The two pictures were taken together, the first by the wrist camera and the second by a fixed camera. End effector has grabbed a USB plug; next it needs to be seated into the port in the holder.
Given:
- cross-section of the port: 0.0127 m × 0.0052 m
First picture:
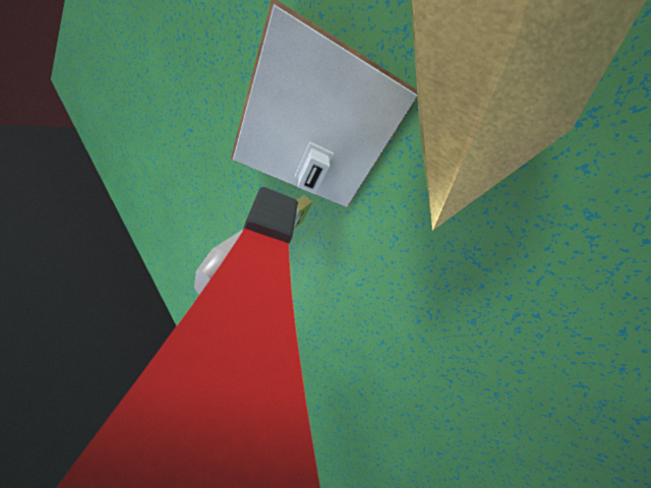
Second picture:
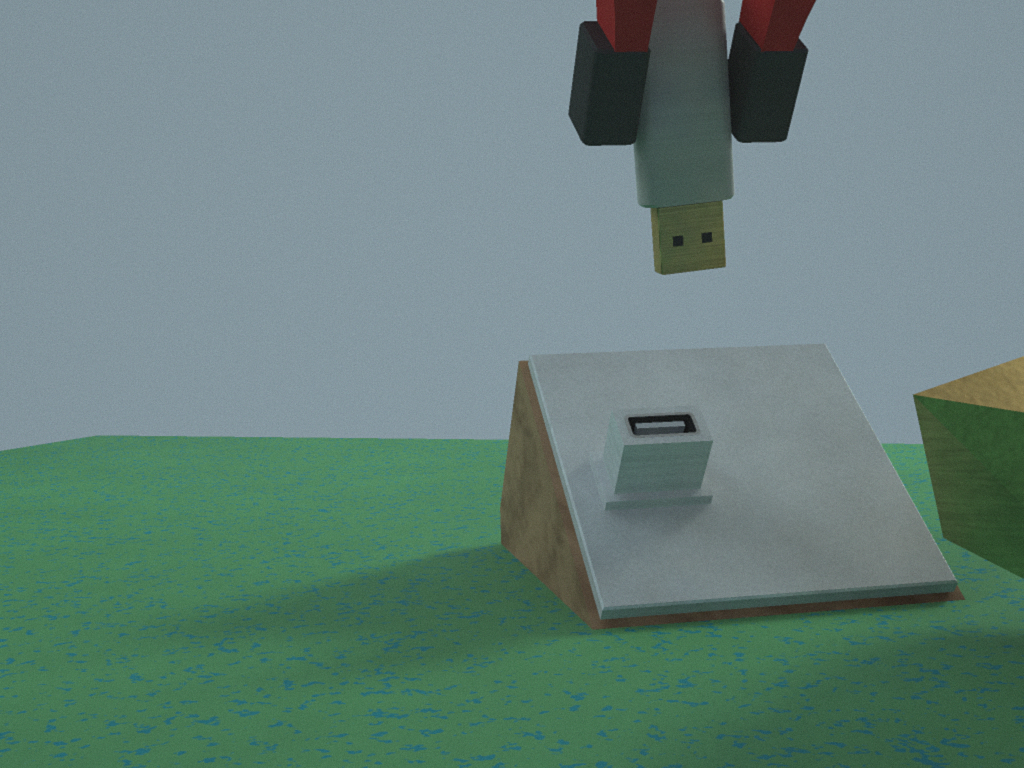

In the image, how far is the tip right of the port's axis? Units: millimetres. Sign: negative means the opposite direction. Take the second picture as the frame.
-1.2
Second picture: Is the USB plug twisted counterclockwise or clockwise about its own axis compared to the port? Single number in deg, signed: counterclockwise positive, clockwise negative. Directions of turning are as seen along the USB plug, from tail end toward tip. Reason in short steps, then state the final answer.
Across its tip, its midline runs from (658, 273) to (722, 265)
Matched to the port, that would run from (657, 273) to (722, 265)
So it's rolled about 1° counterclockwise
Answer: 1
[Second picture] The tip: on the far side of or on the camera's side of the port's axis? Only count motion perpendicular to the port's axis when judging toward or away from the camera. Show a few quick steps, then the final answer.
The second picture: tip at (690, 269), port at (662, 424)
The first picture: tip at (303, 209), port at (313, 177)
Let g be the gap along the axis, d the offset away from the second picture's camera, and s the offset to the right in the second picture
s ≈ -1.2 mm
In the second picture it looks 28.0 mm out along the axis: 0.76 g + 0.65 d = 28.0
In the first picture it looks 12.8 mm out along the axis: 0.44 g - 0.65 d - 0.62 s = 12.8
Solving: g = 33.4 mm, d = 4.0 mm
Answer: far side
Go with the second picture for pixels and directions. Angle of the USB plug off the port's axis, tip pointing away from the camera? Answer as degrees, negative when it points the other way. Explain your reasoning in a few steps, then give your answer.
If it were straight, the USB plug would be seen about 56° from end-on
It's seen about 81° from end-on
Its tail end leans 81 - 56 = 25° away from the camera, so its tip points towards the camera
Answer: -25
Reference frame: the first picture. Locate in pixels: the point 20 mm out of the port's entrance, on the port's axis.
(312, 197)
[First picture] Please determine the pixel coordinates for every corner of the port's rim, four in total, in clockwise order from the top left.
(313, 164), (323, 168), (312, 189), (303, 185)
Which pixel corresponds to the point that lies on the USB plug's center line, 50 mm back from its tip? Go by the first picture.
(205, 282)
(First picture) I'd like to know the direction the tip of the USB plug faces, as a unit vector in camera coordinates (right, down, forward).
[0.44, -0.48, 0.76]
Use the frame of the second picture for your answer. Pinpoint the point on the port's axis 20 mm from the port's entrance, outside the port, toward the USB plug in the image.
(680, 343)
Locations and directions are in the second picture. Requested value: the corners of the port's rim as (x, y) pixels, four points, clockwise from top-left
(626, 417), (690, 414), (697, 432), (633, 435)
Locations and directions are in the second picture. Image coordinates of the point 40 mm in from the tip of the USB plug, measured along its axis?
(676, 37)
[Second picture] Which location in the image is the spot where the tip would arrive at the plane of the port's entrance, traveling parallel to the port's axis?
(658, 409)
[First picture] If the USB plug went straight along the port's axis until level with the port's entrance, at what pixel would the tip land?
(305, 172)
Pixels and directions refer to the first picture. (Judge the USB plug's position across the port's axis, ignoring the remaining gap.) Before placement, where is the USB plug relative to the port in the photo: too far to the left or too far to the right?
It's too far to the left.
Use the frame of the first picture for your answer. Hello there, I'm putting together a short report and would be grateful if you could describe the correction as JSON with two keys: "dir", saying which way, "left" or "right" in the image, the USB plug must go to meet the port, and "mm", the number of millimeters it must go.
{"dir": "right", "mm": 3.8}
